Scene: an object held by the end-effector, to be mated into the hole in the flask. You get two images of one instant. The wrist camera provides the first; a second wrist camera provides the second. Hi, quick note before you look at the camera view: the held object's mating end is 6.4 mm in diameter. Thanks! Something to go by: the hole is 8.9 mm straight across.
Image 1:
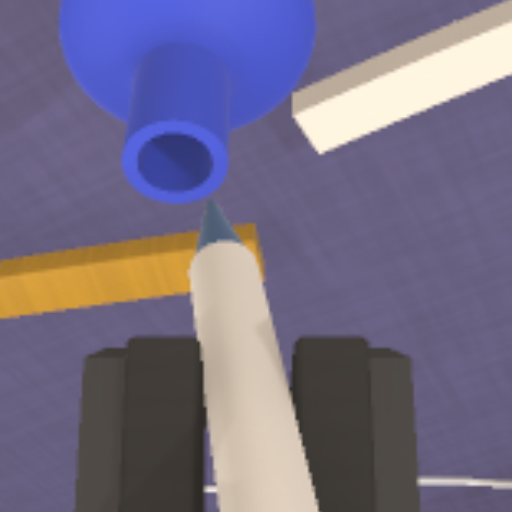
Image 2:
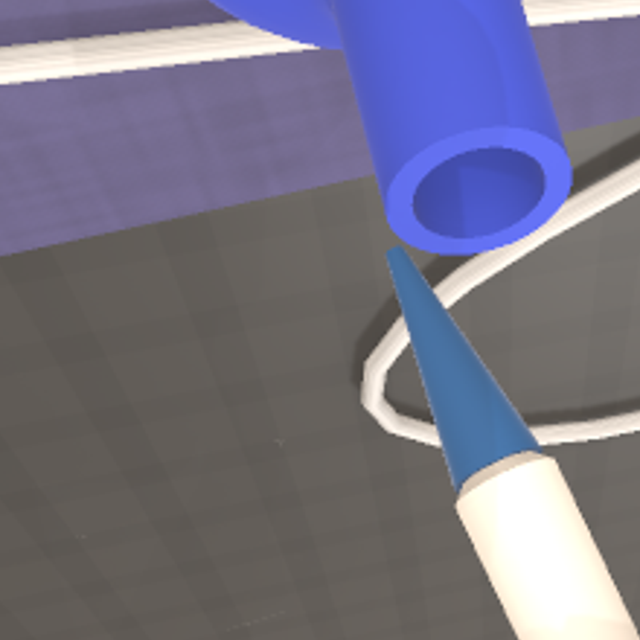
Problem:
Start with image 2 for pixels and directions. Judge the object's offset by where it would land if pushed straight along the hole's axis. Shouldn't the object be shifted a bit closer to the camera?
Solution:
Yes

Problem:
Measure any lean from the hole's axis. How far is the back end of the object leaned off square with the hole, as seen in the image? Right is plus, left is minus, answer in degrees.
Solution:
10.5°

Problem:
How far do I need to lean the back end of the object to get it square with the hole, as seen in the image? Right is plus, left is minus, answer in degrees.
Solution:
-10.5°

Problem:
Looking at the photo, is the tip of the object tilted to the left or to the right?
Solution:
To the left.

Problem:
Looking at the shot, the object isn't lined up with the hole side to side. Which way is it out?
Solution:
Left

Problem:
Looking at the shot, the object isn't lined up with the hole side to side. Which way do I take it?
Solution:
Right

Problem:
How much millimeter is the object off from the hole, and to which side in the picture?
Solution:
6 mm to the left

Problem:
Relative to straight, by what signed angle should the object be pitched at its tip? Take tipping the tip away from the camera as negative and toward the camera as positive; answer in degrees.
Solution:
-13.9°

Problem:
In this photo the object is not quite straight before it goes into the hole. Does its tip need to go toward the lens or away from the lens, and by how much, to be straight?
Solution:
Away from the lens, 13.9°
